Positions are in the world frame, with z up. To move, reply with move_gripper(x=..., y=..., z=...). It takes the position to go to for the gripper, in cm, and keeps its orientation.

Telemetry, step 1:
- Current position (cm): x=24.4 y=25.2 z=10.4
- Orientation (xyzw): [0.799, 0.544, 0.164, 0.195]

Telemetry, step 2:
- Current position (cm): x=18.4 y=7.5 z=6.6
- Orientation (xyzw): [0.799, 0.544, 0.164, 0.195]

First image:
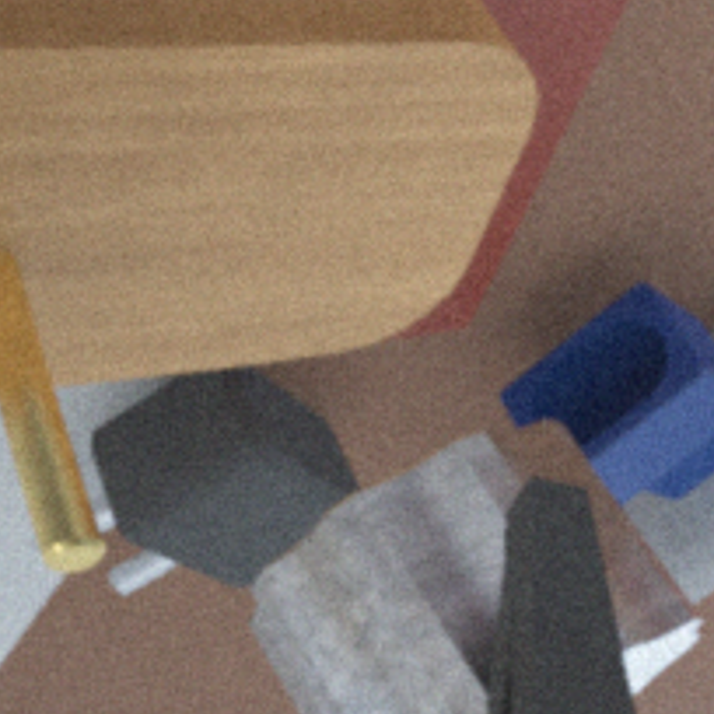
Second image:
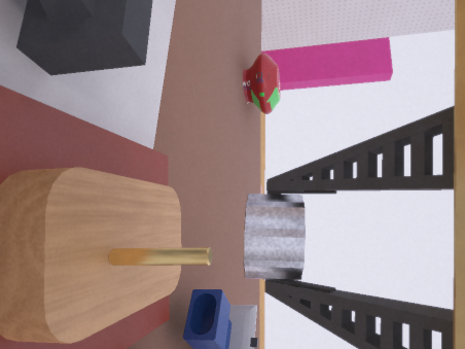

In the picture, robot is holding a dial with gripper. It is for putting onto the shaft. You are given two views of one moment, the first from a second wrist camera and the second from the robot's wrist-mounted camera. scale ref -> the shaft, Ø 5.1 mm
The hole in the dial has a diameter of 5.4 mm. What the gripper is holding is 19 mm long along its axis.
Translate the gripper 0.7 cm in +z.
move_gripper(x=18.4, y=7.5, z=7.3)
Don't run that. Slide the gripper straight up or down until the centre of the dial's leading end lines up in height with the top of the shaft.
move_gripper(x=18.4, y=7.5, z=6.1)
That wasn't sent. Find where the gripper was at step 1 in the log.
x=24.4 y=25.2 z=10.4
